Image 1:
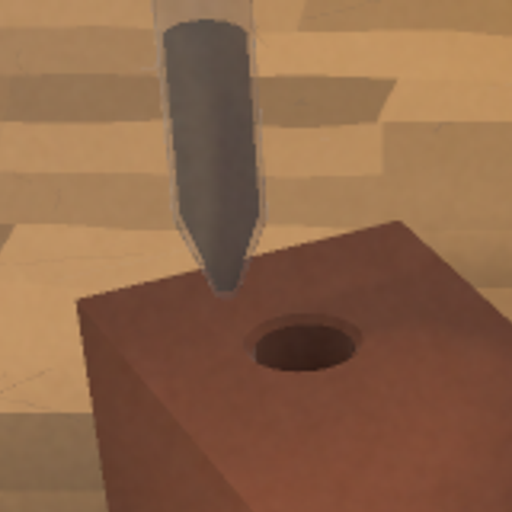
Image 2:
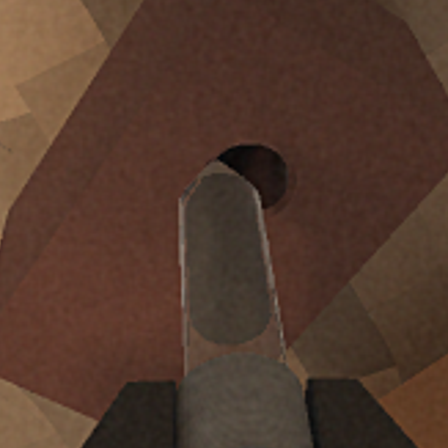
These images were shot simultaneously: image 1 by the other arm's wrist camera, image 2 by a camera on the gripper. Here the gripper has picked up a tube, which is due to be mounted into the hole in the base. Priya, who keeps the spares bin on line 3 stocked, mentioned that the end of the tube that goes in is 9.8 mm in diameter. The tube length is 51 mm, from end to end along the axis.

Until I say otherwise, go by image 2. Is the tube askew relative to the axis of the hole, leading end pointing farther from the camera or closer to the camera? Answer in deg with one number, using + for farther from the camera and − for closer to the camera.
-1
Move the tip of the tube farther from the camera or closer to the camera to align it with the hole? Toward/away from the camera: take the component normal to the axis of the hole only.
farther
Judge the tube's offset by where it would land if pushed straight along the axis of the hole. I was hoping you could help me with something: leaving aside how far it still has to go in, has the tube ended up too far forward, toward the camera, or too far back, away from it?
forward
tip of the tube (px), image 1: (226, 294)
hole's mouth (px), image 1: (303, 341)
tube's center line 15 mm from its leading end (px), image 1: (215, 161)
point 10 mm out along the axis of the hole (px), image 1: (295, 257)
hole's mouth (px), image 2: (248, 182)
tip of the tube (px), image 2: (216, 169)
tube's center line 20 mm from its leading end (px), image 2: (225, 265)
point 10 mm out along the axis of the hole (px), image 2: (254, 223)
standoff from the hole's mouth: 6 mm
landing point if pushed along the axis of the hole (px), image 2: (214, 144)
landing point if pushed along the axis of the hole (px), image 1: (232, 348)
